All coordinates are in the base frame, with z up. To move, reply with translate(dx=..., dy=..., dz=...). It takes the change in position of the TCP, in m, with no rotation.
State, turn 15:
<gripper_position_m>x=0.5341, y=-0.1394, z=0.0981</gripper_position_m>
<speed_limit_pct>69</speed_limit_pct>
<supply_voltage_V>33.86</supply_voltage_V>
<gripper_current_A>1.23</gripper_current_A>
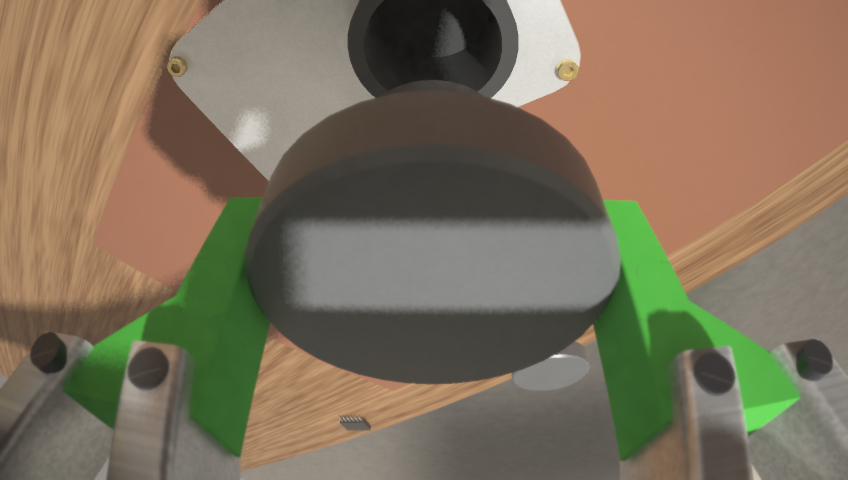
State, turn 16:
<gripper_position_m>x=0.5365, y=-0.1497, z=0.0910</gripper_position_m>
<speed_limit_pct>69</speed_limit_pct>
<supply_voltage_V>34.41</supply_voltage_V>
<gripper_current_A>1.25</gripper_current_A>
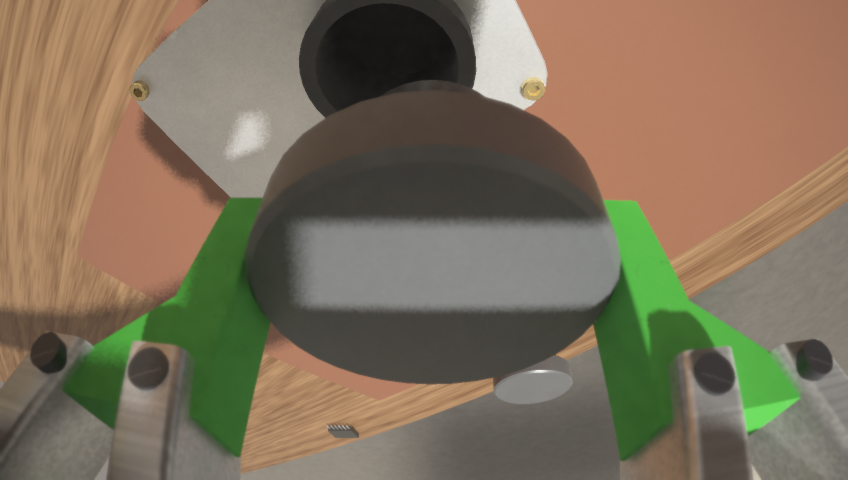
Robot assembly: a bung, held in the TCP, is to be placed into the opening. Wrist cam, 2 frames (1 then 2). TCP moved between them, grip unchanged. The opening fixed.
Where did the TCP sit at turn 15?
x=0.5341, y=-0.1394, z=0.0981
